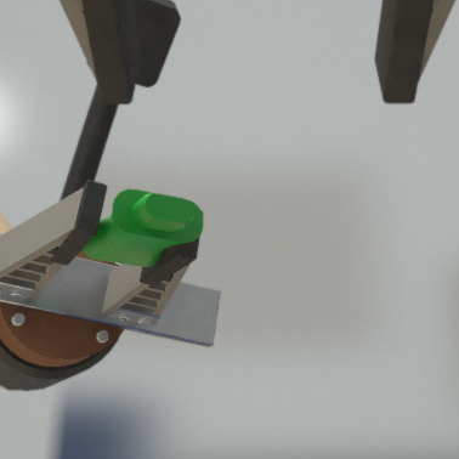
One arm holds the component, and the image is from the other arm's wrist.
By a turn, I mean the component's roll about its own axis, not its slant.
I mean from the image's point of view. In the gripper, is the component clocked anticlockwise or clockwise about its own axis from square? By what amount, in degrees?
anticlockwise, 5.4 deg
